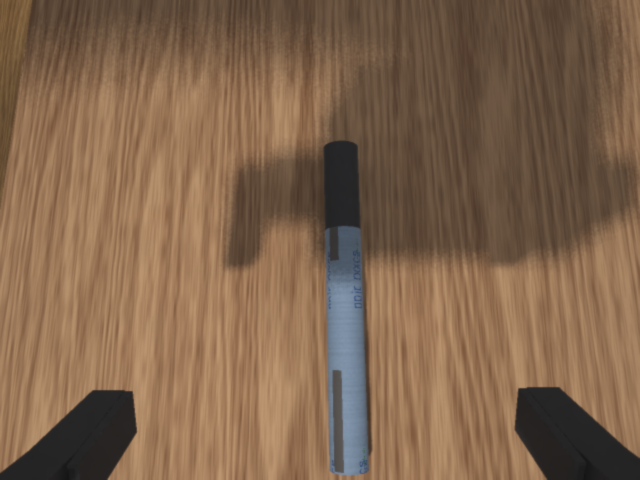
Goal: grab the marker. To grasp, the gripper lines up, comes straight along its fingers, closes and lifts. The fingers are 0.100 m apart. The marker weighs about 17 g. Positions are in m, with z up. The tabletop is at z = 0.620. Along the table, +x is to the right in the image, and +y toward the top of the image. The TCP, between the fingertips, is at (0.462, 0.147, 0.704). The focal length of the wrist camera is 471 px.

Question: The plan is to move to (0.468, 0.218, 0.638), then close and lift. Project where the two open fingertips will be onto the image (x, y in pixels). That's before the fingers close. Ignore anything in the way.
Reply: (222, 216) and (453, 214)

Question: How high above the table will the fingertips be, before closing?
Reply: 0.018 m

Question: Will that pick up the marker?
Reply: No

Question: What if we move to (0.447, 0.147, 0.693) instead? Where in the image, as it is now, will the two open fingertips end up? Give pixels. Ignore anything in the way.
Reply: (98, 405) and (446, 403)

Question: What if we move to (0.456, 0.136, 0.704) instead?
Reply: (107, 456) and (494, 454)

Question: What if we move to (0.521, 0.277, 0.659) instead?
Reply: (345, 66) and (586, 63)

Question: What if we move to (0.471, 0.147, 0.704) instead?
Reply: (167, 411) and (547, 408)

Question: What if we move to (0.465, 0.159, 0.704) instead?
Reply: (149, 364) and (519, 362)

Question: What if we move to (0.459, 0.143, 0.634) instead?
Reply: (194, 395) and (439, 394)
